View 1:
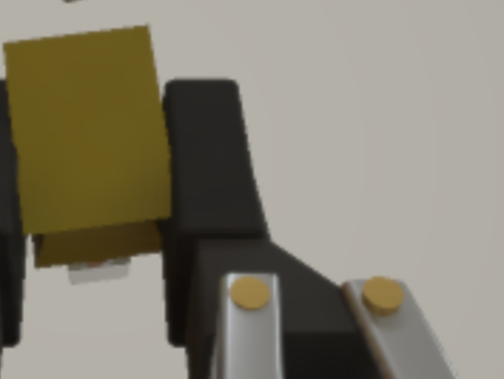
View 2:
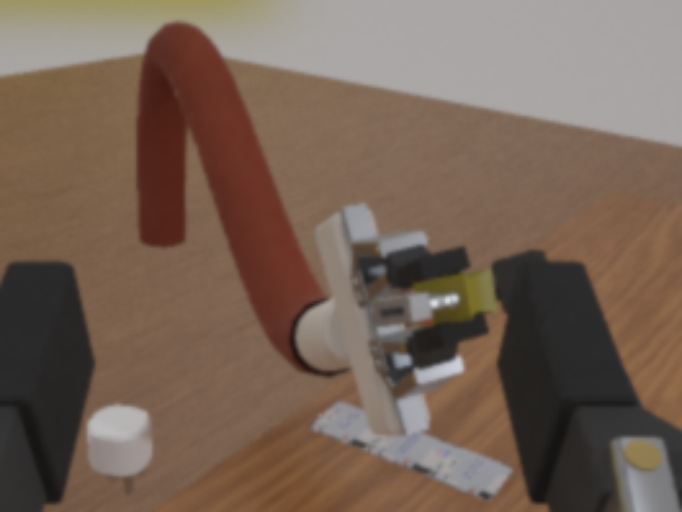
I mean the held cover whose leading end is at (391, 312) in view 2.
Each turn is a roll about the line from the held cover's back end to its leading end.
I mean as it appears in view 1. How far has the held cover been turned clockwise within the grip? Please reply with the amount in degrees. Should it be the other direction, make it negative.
-7
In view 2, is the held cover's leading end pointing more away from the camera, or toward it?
toward
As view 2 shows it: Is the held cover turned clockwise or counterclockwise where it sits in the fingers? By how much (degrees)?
7° clockwise
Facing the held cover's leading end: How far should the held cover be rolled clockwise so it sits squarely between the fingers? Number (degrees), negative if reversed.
-7
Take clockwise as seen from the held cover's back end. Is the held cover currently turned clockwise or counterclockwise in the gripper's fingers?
counterclockwise
